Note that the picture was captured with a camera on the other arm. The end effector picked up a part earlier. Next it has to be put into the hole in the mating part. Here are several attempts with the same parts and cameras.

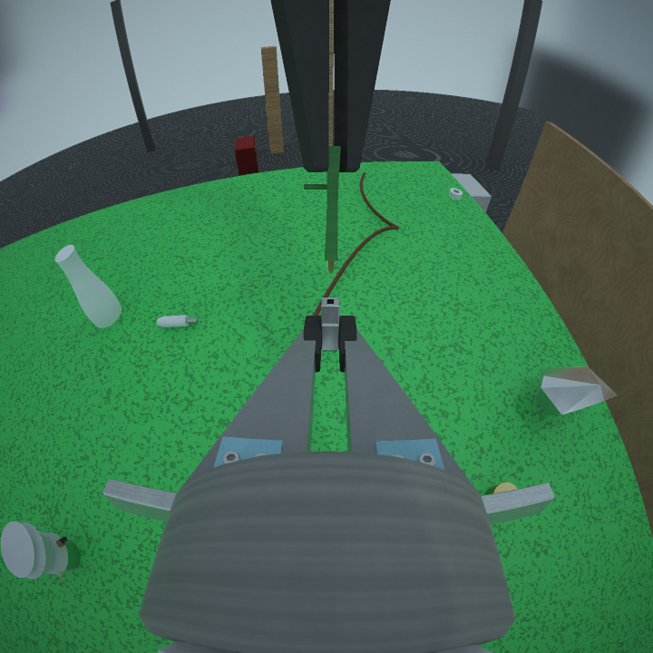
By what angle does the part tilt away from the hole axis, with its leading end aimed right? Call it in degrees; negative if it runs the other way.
-1
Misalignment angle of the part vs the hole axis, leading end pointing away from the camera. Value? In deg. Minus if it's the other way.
0
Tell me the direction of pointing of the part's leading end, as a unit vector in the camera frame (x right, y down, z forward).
[-0.02, 0.90, 0.44]

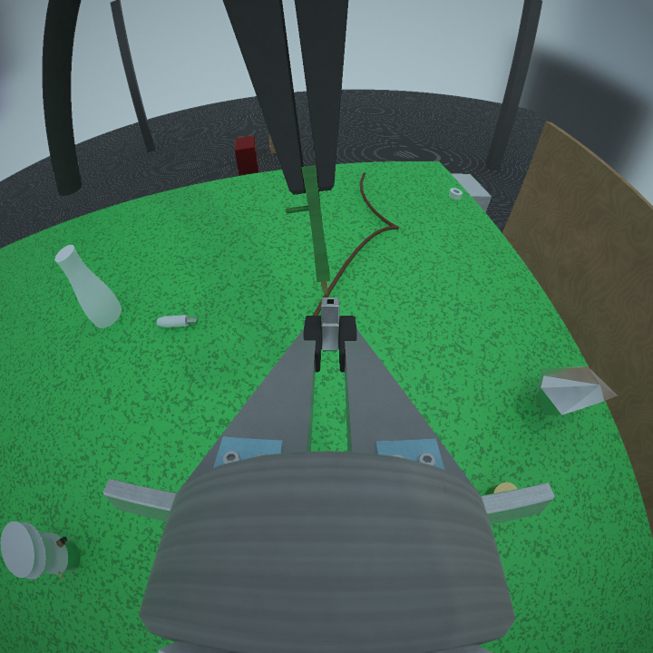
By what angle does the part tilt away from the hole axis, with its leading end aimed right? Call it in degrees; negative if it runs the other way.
7
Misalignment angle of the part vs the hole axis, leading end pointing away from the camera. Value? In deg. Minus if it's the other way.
0
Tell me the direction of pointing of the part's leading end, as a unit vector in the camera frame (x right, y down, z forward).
[0.12, 0.89, 0.44]

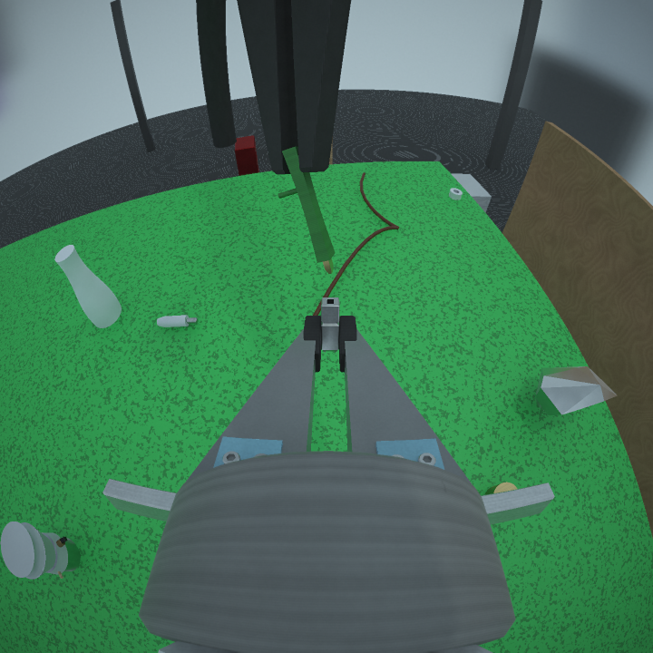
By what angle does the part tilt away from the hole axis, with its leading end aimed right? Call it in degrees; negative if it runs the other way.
16
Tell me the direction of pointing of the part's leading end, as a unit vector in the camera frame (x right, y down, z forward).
[0.28, 0.86, 0.42]
